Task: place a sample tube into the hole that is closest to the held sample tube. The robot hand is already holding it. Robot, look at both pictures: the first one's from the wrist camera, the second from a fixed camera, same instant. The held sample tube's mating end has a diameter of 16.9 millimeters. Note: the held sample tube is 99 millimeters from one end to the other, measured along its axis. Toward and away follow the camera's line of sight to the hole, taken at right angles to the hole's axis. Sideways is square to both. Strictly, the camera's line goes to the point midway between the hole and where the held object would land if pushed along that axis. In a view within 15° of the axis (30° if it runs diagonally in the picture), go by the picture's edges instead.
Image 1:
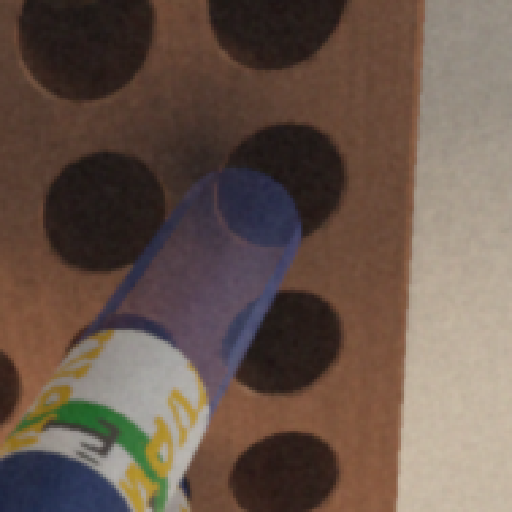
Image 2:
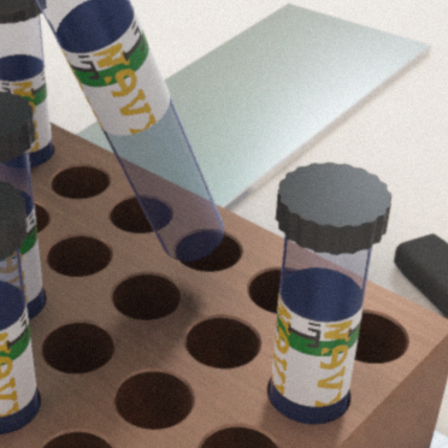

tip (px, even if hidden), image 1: (238, 227)
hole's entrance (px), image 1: (280, 188)
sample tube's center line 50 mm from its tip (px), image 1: (128, 406)
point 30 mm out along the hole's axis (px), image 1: (323, 285)
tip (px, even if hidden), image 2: (193, 236)
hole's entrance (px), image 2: (208, 249)
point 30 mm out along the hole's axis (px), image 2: (211, 156)
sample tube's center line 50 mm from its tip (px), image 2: (131, 104)
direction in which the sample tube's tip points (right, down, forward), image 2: [0.35, 0.60, 0.72]
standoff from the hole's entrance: 0.0091 m
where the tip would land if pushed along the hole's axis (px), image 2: (192, 263)
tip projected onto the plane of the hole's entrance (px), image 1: (229, 200)

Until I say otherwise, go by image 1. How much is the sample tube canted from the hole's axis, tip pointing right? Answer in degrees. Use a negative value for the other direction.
19

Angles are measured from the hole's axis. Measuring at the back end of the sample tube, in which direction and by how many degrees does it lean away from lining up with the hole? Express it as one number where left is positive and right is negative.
+19°

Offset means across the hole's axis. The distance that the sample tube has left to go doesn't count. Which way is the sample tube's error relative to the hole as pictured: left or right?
Left

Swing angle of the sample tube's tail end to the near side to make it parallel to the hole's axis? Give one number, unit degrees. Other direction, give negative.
-11

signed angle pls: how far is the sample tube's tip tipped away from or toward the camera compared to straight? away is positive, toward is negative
+11°
